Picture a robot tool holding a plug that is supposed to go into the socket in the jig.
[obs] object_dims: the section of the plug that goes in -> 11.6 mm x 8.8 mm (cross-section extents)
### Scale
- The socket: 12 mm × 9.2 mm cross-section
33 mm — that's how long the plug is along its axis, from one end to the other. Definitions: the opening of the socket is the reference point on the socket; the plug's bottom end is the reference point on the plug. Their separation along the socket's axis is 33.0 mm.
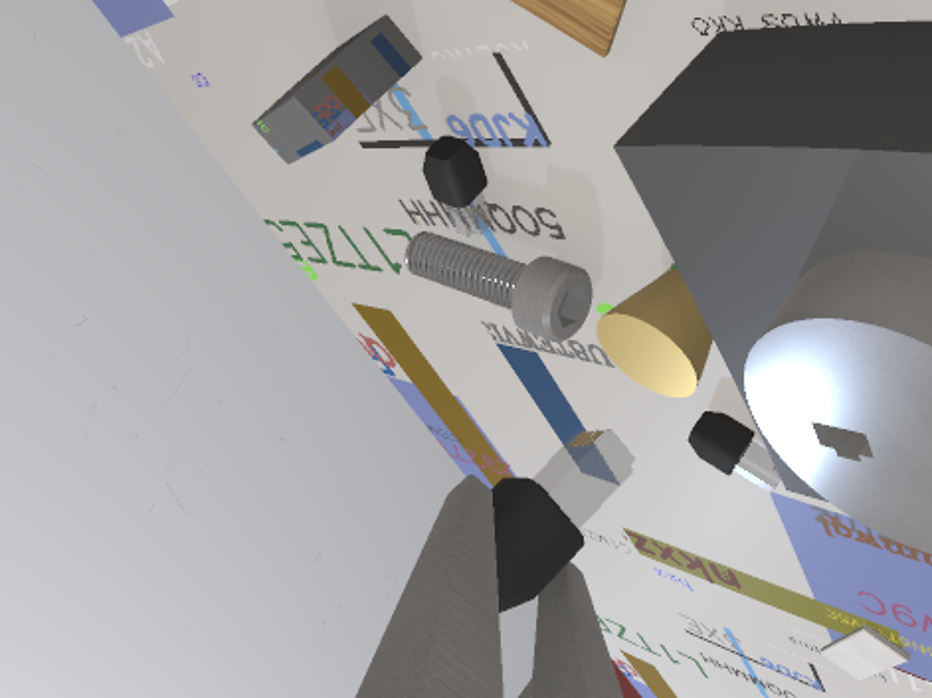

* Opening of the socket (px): (842, 439)
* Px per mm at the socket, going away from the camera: 2.7
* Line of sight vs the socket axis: 60°
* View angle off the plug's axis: 69°
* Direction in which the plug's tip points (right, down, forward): [0.67, -0.69, 0.27]
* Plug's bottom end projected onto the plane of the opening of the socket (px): (709, 305)

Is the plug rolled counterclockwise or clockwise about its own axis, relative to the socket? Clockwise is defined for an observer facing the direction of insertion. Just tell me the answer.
Counterclockwise

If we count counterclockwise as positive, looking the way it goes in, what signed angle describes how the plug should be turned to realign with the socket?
-23°

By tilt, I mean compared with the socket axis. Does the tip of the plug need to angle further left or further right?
Further left

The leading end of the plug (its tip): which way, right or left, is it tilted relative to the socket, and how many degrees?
Right, 7°

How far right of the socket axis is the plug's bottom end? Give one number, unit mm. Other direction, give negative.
-33.2

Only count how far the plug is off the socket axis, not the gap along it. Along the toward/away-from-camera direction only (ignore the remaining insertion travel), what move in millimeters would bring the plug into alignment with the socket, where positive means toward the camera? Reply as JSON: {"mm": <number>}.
{"mm": -13.0}

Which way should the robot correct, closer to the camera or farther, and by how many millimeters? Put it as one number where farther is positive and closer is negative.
+13.0 mm
